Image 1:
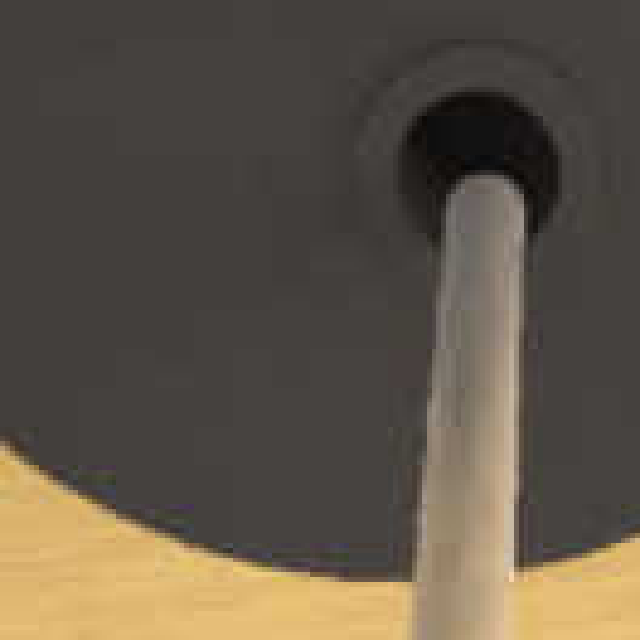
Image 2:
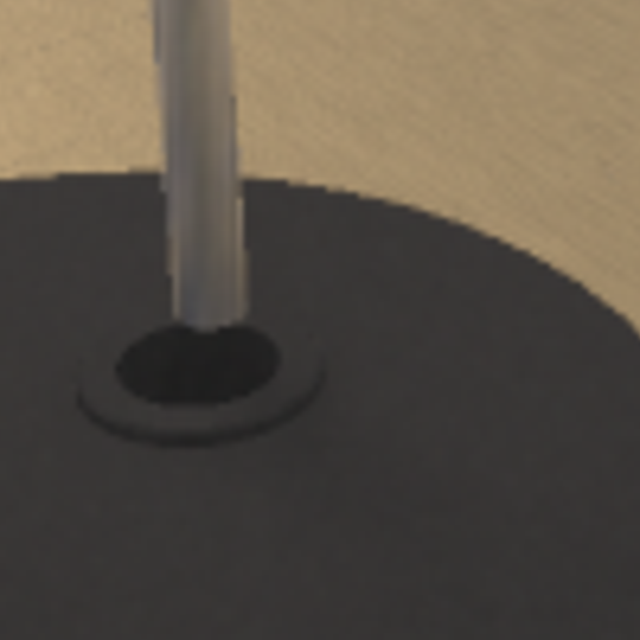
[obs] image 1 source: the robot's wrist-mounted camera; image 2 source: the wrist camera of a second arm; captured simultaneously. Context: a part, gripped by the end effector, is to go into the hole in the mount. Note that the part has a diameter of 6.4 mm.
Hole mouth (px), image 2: (198, 363)
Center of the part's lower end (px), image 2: (211, 311)
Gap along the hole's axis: 4.2 mm
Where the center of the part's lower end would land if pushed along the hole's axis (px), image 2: (214, 353)
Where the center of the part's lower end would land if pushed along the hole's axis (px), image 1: (488, 197)

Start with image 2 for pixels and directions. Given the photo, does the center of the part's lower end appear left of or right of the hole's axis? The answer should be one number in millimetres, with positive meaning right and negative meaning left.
1.5

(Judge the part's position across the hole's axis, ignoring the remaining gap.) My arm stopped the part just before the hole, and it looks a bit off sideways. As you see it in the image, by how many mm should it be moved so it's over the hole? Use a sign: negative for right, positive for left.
+1.5 mm

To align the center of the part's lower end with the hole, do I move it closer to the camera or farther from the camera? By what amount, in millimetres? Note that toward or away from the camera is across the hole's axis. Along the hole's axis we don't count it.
1.3 mm closer
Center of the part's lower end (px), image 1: (485, 212)
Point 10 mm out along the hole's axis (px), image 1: (470, 211)
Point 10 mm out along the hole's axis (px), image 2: (189, 260)
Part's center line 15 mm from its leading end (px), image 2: (200, 150)

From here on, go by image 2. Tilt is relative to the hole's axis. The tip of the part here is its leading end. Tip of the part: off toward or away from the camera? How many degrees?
Toward, 2°

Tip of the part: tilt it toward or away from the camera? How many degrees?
Away, 2°
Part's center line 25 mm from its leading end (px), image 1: (479, 318)
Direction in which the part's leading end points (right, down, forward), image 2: [0.05, 0.93, 0.36]
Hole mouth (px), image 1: (478, 176)
